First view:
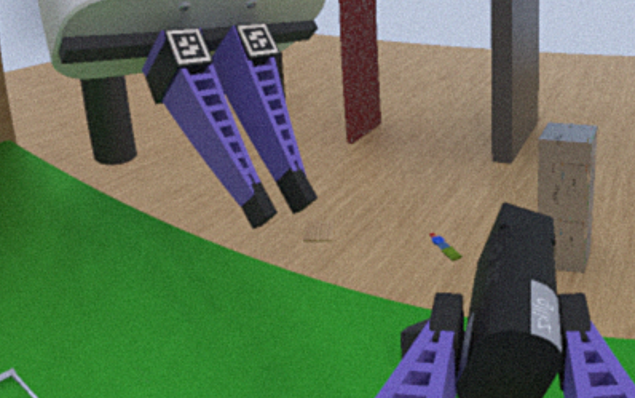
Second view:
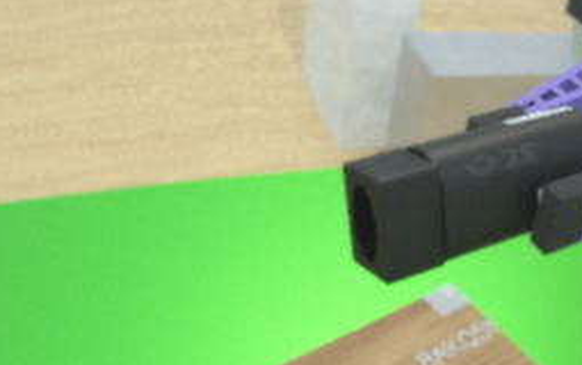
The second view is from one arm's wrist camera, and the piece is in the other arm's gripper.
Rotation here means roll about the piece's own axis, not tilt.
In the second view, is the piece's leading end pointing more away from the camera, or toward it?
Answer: Toward
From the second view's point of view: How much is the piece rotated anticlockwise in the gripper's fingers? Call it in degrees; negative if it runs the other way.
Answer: 20
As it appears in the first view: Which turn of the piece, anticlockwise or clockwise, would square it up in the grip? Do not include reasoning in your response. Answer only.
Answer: Anticlockwise
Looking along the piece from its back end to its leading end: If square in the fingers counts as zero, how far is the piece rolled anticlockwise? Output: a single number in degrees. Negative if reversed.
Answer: -20
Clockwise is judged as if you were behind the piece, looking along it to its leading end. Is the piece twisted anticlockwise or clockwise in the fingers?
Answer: Clockwise
